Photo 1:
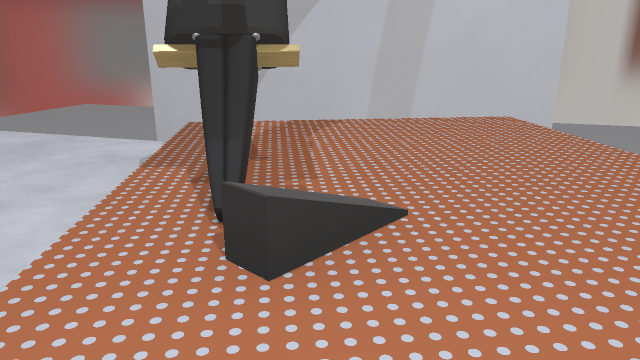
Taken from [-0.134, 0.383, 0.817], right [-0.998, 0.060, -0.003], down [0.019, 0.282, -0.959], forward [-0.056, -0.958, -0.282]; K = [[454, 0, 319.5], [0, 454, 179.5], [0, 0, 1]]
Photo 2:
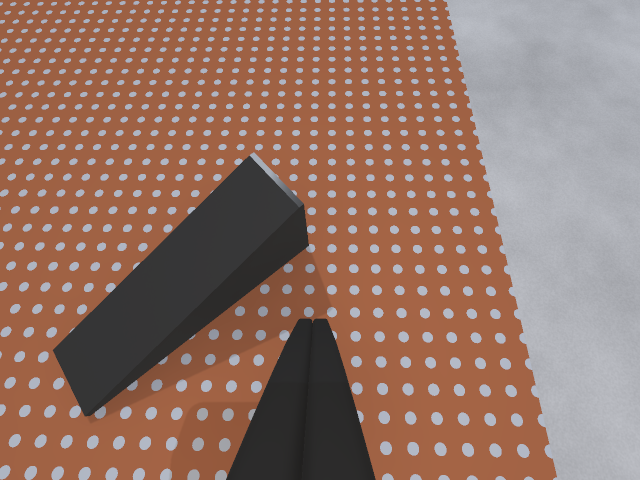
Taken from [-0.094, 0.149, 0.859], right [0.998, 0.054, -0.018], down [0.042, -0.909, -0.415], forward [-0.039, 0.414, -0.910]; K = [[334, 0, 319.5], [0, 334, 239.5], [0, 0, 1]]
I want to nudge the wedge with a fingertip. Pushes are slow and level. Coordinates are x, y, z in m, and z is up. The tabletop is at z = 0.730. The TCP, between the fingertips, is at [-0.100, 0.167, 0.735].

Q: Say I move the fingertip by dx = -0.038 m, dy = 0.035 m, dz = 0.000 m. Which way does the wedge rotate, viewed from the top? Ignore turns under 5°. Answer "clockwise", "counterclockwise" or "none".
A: counterclockwise
